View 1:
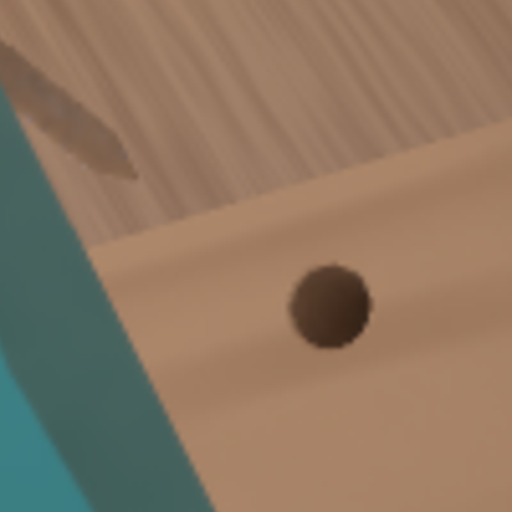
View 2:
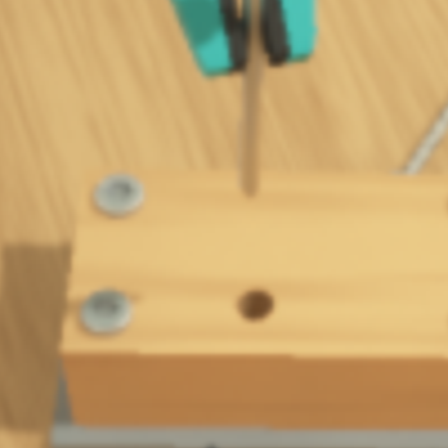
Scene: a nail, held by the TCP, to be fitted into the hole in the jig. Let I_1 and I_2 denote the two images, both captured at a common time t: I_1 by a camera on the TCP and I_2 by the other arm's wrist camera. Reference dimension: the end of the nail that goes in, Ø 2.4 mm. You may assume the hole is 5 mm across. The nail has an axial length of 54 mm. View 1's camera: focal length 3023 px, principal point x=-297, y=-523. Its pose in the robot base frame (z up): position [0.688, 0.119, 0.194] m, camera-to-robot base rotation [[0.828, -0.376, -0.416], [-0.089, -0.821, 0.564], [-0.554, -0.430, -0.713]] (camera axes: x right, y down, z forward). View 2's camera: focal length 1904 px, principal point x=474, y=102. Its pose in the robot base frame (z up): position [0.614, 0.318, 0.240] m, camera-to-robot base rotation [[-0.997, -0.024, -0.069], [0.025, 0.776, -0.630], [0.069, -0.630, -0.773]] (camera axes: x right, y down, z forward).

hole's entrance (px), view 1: x=329, y=305
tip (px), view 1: x=135, y=178
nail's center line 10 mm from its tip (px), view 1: x=38, y=99
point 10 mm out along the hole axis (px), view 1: x=259, y=265
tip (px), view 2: x=250, y=199
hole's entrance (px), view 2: x=254, y=304
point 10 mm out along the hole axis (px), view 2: x=253, y=262
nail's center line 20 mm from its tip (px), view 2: x=251, y=121
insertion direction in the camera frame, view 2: [-0.07, 0.63, 0.77]
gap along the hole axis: 25 mm
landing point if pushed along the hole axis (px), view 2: x=254, y=311
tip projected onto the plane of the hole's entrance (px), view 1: x=325, y=289

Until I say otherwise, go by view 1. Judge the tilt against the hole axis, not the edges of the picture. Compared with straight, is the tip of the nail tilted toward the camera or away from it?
The tip is tilted 8° toward the camera.

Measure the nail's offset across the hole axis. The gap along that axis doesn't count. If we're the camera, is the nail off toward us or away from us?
away from us

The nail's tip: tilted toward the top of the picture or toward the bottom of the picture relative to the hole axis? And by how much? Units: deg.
6° down

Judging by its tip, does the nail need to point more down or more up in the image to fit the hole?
up
